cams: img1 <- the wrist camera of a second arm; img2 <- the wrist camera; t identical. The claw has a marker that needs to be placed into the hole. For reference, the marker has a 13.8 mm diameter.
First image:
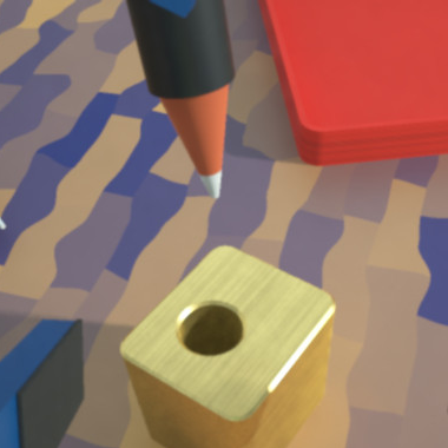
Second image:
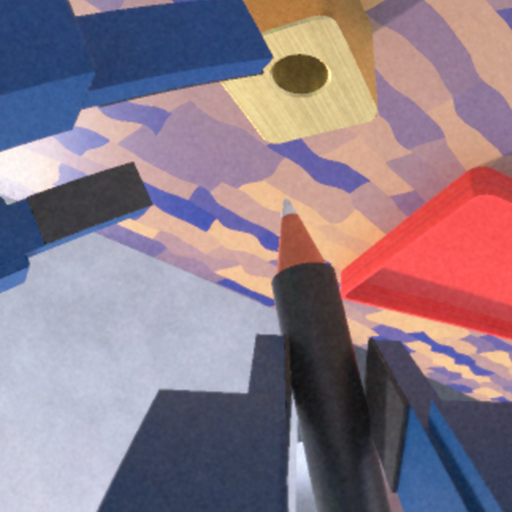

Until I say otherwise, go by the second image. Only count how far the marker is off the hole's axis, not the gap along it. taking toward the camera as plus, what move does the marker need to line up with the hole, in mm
+3 mm
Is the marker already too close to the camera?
No
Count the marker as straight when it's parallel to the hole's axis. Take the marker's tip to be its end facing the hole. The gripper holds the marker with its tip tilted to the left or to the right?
The tip is tilted to the left.
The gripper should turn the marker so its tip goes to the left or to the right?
So the tip goes to the right.
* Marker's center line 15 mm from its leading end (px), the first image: [198, 113]
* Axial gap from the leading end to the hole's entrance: 3.8 cm
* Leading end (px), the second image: [286, 200]
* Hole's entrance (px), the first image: [210, 327]
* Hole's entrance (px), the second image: [300, 76]
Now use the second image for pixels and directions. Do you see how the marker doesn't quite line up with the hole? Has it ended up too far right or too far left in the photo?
It's ended up too far left.
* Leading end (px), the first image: [215, 196]
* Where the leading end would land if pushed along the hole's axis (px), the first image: [227, 326]
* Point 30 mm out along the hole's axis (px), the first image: [197, 229]
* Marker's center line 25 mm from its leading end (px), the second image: [307, 298]
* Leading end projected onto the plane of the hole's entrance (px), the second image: [292, 85]
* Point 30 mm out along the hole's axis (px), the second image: [296, 164]
